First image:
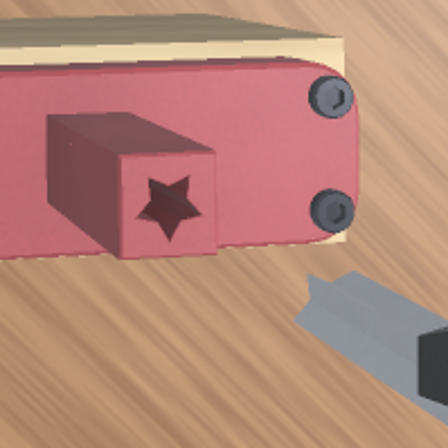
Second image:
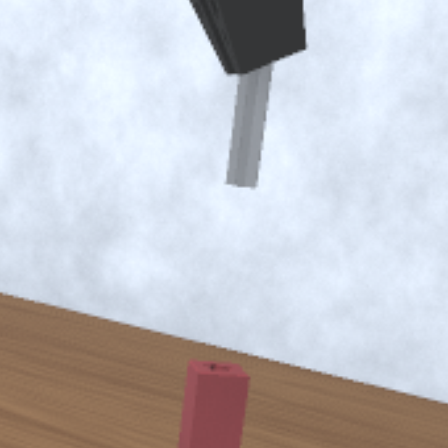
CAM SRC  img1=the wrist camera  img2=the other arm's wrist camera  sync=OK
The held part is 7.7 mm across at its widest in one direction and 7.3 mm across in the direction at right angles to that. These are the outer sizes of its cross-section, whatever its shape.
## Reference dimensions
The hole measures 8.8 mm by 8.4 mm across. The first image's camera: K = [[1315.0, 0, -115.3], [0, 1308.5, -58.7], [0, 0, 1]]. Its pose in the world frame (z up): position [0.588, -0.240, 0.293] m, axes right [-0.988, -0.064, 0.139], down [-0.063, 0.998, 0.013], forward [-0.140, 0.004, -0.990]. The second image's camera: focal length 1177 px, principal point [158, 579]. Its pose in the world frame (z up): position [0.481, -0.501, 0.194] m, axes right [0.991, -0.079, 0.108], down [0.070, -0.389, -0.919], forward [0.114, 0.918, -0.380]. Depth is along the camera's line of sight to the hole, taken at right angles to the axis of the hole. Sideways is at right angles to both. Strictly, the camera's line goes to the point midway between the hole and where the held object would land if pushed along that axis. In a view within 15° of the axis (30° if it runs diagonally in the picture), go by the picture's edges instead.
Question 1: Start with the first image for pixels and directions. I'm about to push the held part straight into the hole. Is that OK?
Yes. It's lined up and straight, so push it straight in.
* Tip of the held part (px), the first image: [330, 305]
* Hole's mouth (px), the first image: [168, 205]
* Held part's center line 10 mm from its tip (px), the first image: [384, 338]
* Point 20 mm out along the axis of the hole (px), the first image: [231, 243]
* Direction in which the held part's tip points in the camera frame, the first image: [-0.14, -0.02, 0.99]
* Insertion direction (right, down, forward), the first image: [-0.14, -0.01, 0.99]
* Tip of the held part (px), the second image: [242, 186]
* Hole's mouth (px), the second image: [218, 367]
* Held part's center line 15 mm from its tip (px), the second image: [250, 119]
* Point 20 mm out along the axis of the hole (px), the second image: [229, 287]
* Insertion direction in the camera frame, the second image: [-0.11, 0.92, 0.38]
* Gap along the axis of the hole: 43.9 mm
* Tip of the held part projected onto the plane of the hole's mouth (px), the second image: [218, 367]
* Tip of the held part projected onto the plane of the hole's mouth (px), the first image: [168, 207]
